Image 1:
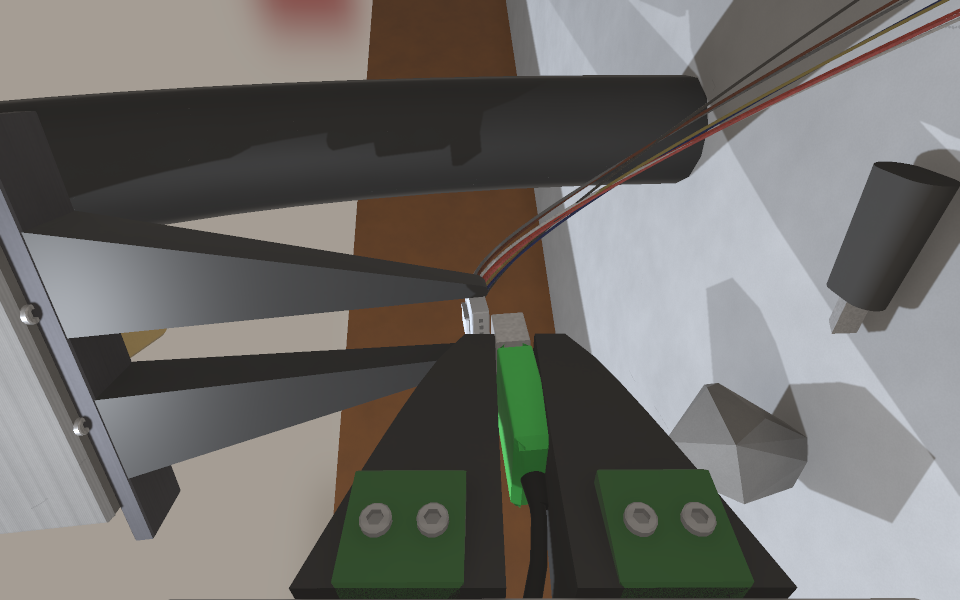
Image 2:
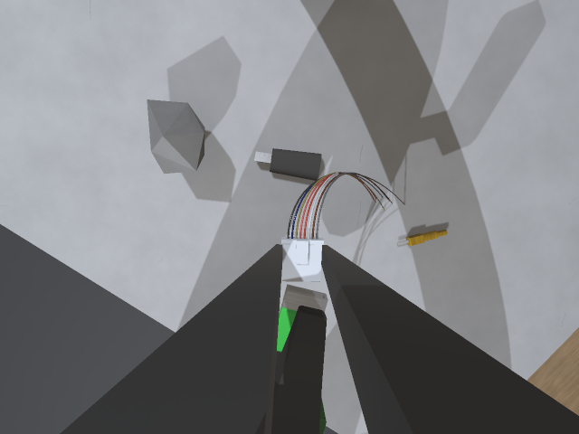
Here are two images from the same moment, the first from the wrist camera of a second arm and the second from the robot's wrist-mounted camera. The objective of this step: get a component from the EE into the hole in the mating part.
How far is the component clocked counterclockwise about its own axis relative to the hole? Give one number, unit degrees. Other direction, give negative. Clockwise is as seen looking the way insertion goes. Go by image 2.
0
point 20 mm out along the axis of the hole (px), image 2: [317, 257]
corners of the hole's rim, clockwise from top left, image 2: [289, 285], [323, 294], [325, 298], [289, 290]
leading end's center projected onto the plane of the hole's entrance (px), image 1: [485, 365]
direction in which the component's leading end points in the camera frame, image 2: [-0.02, 0.98, 0.20]
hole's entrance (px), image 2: [307, 292]
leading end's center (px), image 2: [301, 279]
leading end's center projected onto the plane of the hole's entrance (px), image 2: [296, 294]
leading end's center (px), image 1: [481, 343]
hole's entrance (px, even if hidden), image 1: [505, 347]
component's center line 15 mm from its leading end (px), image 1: [476, 319]
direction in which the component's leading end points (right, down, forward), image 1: [0.11, 0.41, -0.90]

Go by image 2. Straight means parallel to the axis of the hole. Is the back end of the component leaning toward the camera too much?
Yes

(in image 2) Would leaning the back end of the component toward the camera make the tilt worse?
Yes

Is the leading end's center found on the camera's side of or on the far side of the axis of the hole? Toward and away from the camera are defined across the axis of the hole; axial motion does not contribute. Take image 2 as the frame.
camera's side

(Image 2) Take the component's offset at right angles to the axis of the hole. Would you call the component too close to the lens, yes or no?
Yes
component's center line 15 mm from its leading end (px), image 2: [301, 251]

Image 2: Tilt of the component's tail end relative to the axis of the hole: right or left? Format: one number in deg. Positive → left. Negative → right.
13
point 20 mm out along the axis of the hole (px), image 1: [495, 298]
